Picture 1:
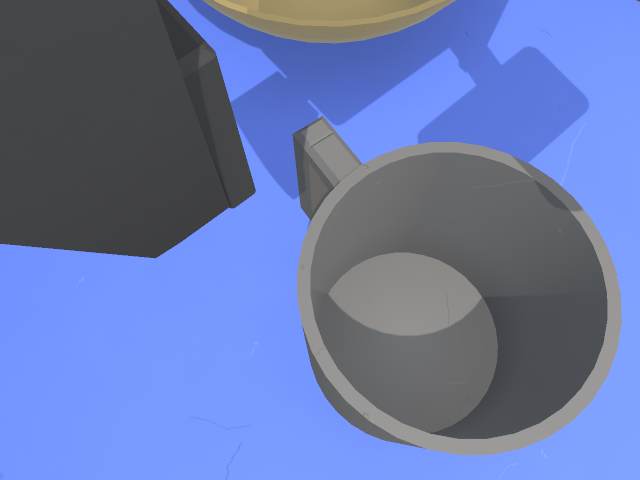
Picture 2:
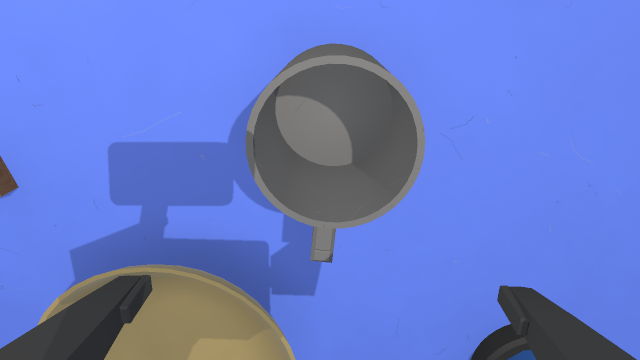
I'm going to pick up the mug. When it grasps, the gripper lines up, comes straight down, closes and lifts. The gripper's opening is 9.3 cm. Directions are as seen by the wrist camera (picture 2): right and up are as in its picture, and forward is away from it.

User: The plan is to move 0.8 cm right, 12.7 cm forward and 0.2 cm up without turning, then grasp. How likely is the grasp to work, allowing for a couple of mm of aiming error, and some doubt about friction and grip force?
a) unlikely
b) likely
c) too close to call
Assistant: b
